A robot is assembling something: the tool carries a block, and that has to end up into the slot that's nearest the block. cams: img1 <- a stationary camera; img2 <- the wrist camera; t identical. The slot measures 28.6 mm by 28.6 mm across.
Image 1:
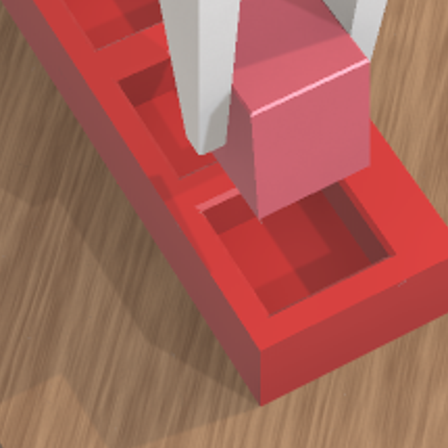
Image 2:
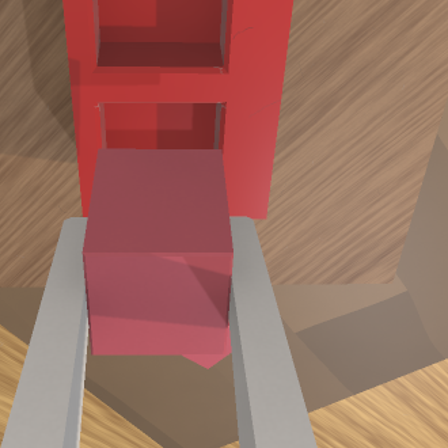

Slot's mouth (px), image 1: (295, 230)
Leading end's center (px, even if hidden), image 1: (282, 149)
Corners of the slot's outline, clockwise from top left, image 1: (201, 208), (320, 152), (389, 252), (269, 311)
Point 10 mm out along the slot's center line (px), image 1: (295, 203)
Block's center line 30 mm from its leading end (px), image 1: (277, 51)
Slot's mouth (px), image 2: (160, 155)
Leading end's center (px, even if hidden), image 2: (160, 197)
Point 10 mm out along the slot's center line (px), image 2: (160, 180)
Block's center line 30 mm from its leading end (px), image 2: (158, 296)
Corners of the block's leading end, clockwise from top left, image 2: (101, 149), (219, 150), (214, 240), (106, 240)
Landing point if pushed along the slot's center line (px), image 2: (159, 137)
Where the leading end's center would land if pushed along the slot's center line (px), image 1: (282, 212)
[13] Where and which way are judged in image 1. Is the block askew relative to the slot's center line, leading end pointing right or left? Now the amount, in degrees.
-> Right, 2 deg
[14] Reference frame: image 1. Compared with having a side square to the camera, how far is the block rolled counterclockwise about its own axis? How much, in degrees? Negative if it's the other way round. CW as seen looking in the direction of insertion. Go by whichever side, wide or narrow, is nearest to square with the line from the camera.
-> 27
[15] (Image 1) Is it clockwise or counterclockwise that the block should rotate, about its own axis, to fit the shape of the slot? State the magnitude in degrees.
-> 0 deg
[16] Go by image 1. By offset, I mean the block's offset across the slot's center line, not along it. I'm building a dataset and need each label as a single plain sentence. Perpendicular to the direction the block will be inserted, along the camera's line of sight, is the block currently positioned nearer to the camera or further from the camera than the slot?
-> It is positioned further from the camera.
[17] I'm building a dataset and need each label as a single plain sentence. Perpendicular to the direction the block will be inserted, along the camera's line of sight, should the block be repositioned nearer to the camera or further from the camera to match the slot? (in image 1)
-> It should be repositioned nearer to the camera.
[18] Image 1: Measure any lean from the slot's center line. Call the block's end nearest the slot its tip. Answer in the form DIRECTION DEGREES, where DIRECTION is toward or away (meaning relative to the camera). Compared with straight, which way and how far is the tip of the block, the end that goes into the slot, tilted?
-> toward 2
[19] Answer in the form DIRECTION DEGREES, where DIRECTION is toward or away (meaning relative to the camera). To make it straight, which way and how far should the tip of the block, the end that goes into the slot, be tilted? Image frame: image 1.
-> away 2
